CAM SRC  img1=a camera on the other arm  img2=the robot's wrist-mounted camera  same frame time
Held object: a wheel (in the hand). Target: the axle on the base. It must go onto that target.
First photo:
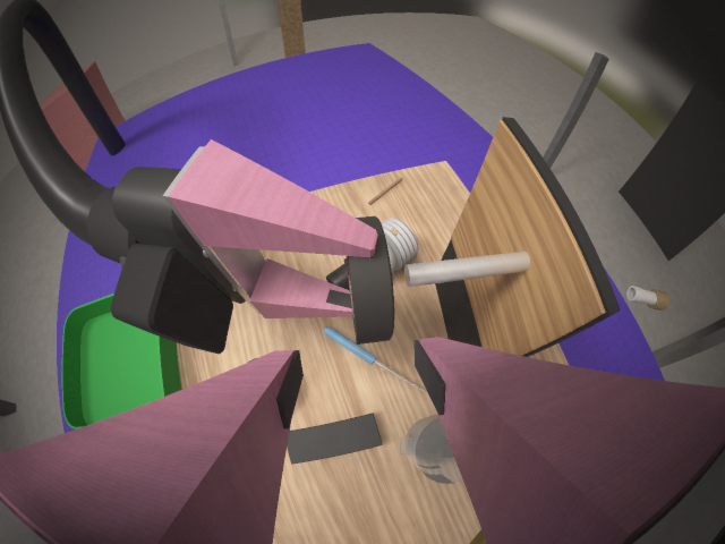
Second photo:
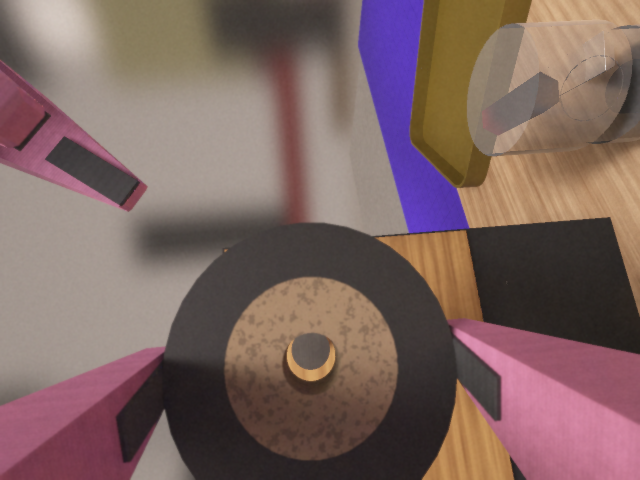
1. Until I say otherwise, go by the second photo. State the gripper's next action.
It's lined up and straight, so slide it straight on.
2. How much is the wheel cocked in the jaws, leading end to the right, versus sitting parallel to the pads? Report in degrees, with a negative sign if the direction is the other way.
0
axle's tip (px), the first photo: [407, 275]
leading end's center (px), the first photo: [382, 278]
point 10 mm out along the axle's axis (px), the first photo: [384, 278]
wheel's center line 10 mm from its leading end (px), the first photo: [358, 280]
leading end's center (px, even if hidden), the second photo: [311, 355]
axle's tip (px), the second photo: [310, 349]
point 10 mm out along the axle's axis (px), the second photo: [311, 353]
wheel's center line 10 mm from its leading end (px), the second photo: [311, 360]
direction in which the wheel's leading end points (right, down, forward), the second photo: [-0.03, 0.23, 0.97]
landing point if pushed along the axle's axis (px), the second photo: [310, 350]
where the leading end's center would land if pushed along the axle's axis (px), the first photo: [407, 275]
